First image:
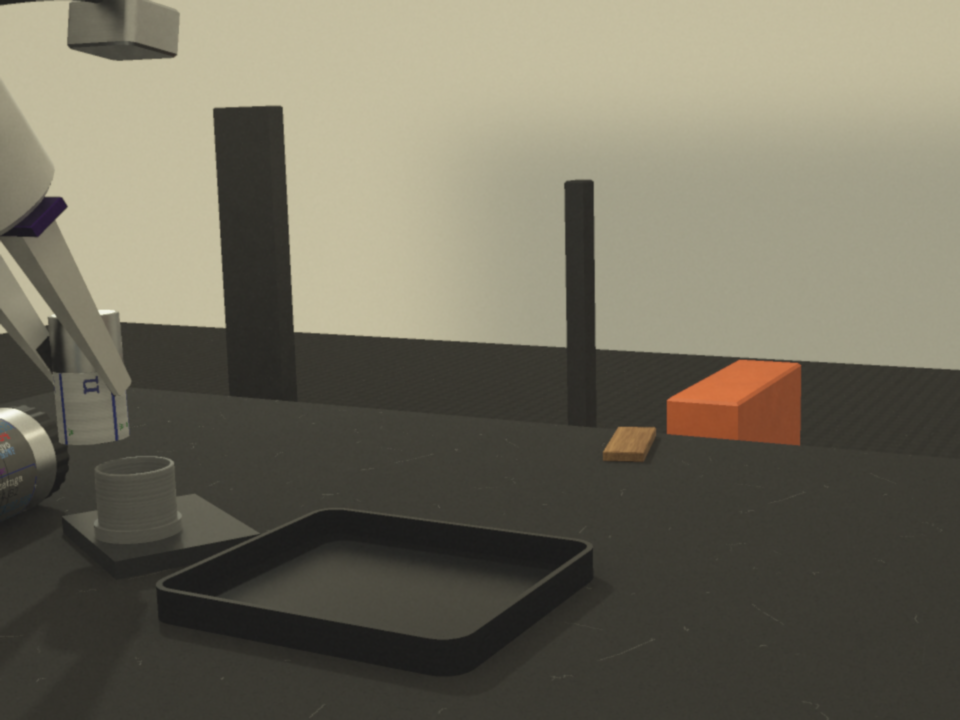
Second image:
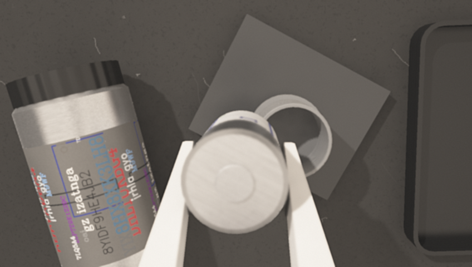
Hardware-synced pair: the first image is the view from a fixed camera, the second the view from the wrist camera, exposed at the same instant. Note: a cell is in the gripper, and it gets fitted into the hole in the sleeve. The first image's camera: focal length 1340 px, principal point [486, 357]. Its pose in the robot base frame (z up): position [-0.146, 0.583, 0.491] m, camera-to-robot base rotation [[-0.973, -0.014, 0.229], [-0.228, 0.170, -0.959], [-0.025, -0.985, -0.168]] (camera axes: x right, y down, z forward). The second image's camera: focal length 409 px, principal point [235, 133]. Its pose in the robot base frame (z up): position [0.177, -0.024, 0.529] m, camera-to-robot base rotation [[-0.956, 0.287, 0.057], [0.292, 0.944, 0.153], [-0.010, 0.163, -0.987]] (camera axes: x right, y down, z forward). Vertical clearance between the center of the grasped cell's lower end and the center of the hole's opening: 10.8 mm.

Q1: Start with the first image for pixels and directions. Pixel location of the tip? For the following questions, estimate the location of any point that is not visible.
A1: [94, 438]

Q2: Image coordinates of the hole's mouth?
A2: [134, 465]

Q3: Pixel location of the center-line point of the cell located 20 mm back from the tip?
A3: [91, 398]

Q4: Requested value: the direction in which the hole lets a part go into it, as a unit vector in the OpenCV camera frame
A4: [0.03, 0.99, 0.17]

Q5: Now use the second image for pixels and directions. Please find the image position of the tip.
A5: [241, 147]

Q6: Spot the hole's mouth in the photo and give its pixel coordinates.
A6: [293, 142]

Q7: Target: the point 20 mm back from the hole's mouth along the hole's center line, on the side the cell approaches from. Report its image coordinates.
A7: [299, 150]

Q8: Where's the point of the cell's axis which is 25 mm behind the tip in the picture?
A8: [239, 158]

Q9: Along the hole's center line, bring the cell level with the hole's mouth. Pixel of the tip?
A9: [241, 142]

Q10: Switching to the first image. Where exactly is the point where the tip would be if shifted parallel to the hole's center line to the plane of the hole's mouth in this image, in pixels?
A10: [96, 460]

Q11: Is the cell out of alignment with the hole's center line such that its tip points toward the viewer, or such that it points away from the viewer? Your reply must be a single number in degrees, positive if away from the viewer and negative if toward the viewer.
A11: -2

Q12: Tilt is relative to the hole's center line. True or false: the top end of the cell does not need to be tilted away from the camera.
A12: True

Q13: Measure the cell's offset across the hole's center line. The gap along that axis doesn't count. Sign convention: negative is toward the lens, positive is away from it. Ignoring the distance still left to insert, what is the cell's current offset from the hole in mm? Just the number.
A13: 17.9

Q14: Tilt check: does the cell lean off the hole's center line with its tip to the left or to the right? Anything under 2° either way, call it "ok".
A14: ok

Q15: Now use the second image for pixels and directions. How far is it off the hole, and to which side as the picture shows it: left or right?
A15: 24.9 mm to the left

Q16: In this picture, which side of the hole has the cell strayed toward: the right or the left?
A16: It has strayed toward the left.
